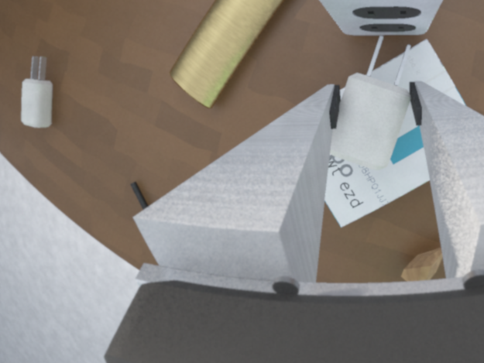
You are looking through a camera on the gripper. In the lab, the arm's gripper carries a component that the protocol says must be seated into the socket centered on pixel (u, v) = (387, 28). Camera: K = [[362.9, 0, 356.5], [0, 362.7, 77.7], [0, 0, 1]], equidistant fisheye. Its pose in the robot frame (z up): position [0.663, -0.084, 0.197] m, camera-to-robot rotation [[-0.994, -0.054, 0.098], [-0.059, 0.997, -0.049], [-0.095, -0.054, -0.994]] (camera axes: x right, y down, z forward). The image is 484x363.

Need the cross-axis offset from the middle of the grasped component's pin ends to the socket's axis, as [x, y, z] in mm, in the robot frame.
[3.5, 0.2, -10.9]

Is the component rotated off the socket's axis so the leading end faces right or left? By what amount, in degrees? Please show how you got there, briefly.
Leading end at (395, 41)
50 mm back along its center line: (359, 147)
If it were straight, that would be at (394, 153)
The difference has a component of 35.5 px left
At about 2.26 px/mm, that's 35.5 / 2.26 = 15.7 mm
Its back end leans asin(15.7 / 50) = 18° that way, so its leading end points right
Final answer: right, 18°

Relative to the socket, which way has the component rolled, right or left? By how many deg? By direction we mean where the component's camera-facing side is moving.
right, 3°

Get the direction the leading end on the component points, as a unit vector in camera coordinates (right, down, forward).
[0.32, -0.95, 0.02]

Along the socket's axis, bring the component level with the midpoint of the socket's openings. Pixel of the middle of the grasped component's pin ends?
(395, 23)
